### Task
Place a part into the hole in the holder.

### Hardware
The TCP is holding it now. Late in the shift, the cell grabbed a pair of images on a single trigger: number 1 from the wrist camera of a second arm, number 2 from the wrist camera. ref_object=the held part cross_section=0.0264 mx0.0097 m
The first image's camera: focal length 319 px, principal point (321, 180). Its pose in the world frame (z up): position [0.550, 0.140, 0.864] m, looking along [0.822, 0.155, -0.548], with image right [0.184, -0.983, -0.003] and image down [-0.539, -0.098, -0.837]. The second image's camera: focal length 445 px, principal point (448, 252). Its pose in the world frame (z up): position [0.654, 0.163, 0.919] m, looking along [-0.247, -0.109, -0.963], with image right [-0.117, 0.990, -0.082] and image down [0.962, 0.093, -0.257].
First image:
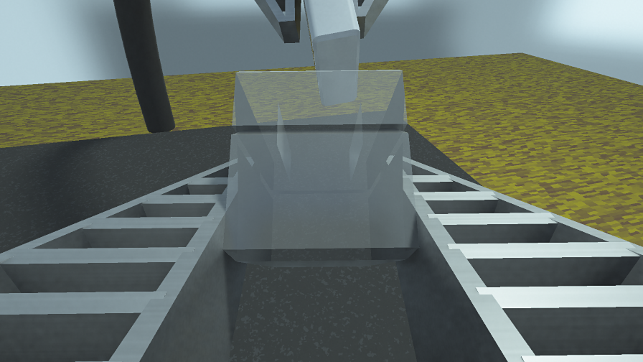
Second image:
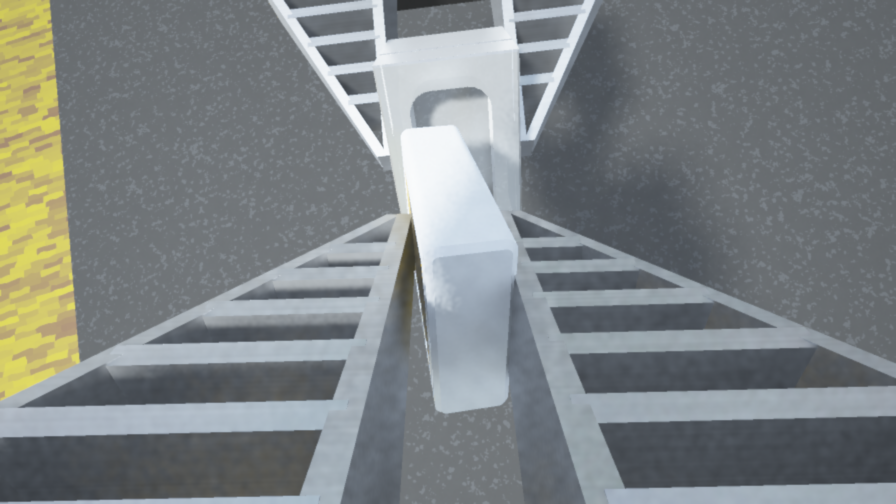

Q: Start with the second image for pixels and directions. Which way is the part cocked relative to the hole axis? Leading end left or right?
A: Left
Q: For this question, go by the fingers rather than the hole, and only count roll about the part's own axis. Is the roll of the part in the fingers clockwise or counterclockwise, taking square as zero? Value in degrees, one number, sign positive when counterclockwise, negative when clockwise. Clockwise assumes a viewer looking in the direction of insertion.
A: 0
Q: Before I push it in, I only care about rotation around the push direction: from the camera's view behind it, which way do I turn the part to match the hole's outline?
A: Counterclockwise
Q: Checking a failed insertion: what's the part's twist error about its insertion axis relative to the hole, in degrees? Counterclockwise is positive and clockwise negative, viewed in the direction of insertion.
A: -4°
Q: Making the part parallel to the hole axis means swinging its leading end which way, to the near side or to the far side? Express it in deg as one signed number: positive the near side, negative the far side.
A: 0
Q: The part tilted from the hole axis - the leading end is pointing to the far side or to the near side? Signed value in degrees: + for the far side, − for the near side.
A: 0
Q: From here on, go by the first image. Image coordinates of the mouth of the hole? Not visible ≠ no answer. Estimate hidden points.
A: (319, 128)
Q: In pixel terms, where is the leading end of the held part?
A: (338, 76)
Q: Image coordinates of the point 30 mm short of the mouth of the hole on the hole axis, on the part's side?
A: (318, 19)
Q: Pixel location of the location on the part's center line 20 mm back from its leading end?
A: (324, 8)
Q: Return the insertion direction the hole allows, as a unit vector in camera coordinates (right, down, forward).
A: [0.01, 0.96, -0.28]
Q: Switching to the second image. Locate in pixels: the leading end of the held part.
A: (433, 197)
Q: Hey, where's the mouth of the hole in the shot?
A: (456, 169)
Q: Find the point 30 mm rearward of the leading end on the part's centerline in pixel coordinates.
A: (462, 304)
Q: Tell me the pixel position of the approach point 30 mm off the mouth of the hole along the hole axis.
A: (461, 250)
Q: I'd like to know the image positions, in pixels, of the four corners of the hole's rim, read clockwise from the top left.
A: (406, 93), (490, 84), (498, 231), (429, 238)
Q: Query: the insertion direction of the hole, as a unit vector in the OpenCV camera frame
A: [-0.01, -0.56, 0.83]
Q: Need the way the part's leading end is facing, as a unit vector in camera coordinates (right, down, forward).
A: [-0.15, -0.56, 0.82]
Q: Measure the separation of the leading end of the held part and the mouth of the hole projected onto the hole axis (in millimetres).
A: 12.9 mm
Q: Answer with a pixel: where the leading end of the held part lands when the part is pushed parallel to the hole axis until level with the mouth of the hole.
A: (434, 168)
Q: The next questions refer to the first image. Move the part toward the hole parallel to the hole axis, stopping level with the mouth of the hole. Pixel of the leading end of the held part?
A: (339, 126)
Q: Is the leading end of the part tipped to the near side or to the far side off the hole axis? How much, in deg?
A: Near side, 1°
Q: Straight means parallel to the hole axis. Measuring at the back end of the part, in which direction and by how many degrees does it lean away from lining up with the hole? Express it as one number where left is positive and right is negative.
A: +8°
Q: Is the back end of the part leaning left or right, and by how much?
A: Left, 8°
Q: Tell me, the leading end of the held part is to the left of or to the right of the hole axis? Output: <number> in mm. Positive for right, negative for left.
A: 4.5
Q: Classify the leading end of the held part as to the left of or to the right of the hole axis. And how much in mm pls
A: Right, 4.5 mm
